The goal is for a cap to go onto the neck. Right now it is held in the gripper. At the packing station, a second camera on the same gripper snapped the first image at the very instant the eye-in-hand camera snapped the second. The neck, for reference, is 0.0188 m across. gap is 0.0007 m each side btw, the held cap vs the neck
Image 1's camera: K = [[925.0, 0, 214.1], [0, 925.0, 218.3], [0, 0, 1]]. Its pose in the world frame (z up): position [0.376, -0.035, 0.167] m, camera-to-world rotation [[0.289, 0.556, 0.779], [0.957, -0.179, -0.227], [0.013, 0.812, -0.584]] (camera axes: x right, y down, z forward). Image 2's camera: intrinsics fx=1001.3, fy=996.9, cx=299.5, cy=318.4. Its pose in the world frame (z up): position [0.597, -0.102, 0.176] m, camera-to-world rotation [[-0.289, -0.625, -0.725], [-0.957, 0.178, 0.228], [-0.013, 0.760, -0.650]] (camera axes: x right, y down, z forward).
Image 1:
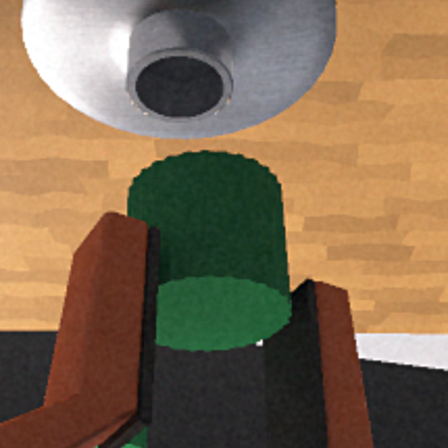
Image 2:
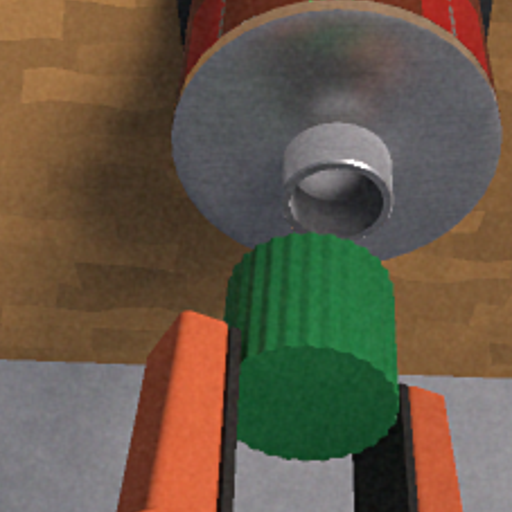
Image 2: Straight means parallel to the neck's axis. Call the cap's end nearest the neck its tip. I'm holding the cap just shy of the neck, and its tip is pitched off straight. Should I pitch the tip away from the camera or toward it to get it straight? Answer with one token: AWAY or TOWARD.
TOWARD
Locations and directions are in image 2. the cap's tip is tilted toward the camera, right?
no
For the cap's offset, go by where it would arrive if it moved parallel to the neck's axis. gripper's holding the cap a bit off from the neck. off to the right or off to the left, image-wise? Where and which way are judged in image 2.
to the left
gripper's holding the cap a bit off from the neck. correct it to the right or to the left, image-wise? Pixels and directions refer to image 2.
to the right
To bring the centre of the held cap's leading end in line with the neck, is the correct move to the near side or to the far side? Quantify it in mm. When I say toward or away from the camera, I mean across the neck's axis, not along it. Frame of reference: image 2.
2.1 mm to the far side
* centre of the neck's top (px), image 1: (179, 88)
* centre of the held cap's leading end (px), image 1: (204, 196)
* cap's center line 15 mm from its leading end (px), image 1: (207, 277)
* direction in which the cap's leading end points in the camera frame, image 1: [-0.03, -0.84, 0.54]
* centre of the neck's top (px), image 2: (336, 204)
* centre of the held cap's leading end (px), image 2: (310, 294)
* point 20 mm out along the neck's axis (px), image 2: (338, 294)
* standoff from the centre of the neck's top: 22.0 mm
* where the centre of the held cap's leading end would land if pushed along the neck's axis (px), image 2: (311, 195)
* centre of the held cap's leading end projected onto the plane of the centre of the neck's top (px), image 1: (204, 96)
